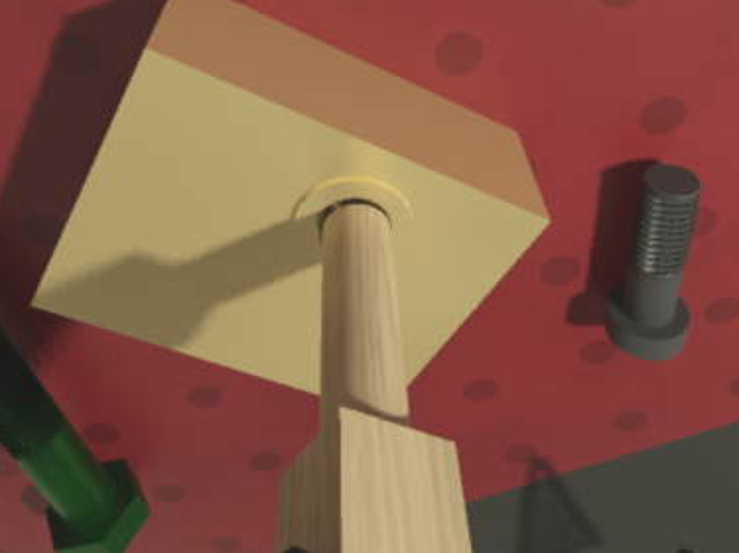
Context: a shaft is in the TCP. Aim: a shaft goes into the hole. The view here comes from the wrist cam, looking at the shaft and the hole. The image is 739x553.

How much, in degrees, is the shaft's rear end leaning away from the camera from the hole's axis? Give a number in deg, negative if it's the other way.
0.0

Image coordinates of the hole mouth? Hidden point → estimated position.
[353, 227]

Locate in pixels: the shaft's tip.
[356, 224]

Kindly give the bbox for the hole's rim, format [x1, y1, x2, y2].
[317, 200, 388, 253]

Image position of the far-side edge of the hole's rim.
[354, 253]

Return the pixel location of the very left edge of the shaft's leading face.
[331, 226]

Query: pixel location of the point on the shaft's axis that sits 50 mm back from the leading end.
[364, 414]

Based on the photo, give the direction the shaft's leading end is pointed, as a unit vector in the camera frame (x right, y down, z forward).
[-0.04, -0.52, 0.85]

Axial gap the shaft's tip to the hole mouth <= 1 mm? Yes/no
yes

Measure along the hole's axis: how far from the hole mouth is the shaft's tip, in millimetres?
0 mm

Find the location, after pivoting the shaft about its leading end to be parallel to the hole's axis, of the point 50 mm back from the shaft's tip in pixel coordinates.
[364, 414]

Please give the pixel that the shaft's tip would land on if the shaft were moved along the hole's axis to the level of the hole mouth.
[356, 224]
